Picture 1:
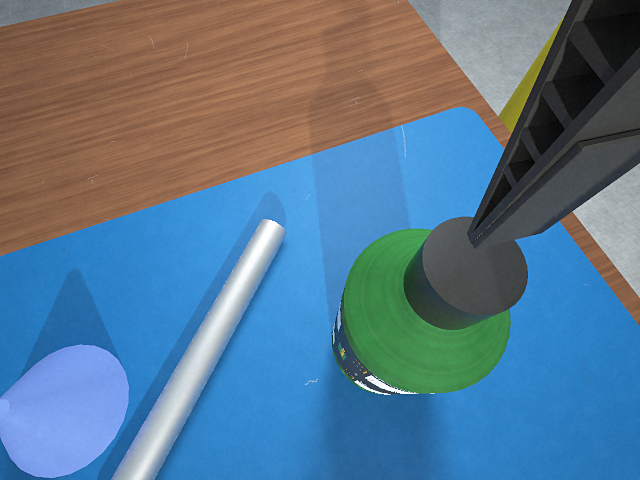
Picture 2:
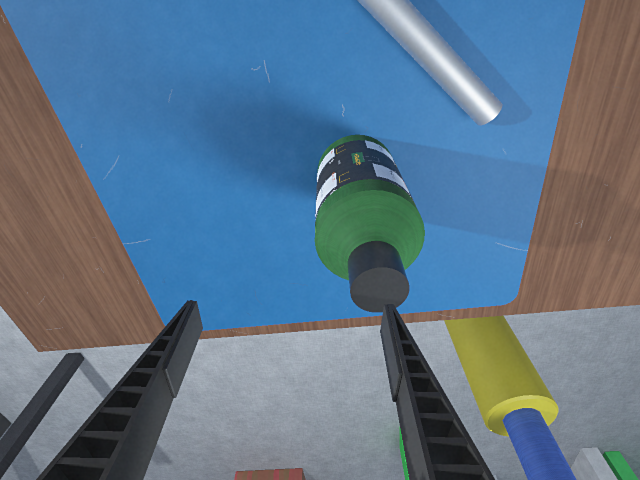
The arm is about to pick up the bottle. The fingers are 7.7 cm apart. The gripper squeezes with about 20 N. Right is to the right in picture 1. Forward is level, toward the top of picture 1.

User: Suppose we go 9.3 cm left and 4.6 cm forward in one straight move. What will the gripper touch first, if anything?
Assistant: Nothing
